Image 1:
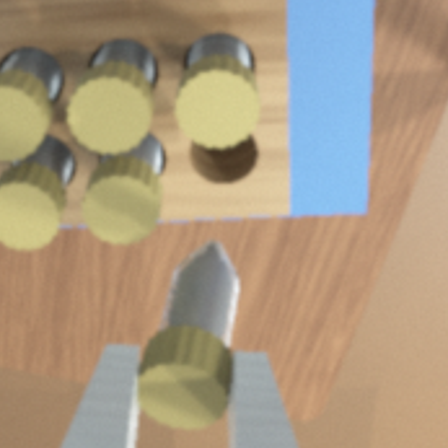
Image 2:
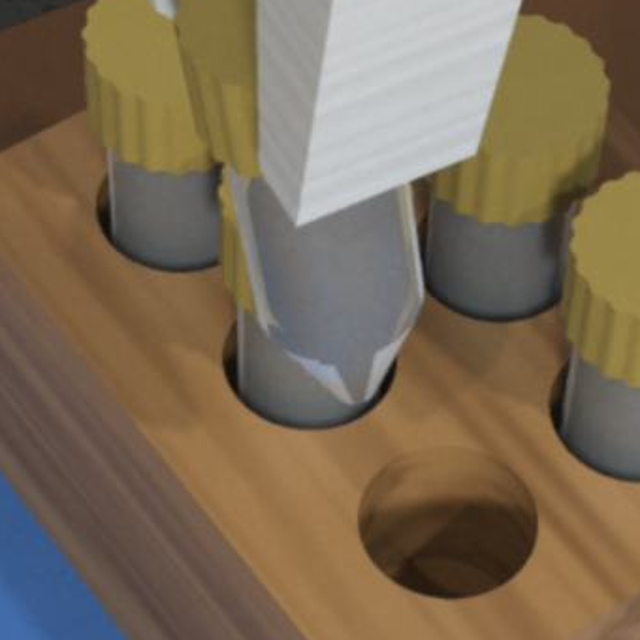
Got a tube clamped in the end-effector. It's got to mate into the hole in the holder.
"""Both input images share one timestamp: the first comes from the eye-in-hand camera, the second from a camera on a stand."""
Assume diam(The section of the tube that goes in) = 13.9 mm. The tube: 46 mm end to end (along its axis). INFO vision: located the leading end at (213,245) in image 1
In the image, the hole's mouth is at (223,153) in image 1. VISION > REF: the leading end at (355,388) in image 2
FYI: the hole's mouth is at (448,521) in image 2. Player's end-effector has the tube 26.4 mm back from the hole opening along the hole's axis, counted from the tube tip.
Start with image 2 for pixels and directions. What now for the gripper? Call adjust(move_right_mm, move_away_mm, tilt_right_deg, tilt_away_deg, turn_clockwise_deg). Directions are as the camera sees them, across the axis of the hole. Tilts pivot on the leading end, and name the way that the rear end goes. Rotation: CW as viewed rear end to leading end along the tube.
adjust(9.1, 4.1, 8, -3, 0)
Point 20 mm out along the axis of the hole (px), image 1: (223,192)
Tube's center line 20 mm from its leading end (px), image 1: (200,304)
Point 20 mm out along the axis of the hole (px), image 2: (460,399)
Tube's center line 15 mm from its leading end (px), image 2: (336,275)
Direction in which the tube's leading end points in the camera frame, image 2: [0.10, 0.61, 0.79]
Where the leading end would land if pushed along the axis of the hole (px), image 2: (346,551)
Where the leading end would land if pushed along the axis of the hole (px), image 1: (215,189)

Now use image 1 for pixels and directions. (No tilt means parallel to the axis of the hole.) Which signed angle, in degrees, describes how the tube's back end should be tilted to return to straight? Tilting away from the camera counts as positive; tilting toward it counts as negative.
-5°

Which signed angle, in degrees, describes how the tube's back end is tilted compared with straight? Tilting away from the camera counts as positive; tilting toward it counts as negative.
+5°

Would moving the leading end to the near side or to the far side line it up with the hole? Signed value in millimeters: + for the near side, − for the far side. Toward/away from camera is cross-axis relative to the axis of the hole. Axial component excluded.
+9.8

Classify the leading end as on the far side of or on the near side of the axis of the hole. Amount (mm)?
9.8 mm to the far side
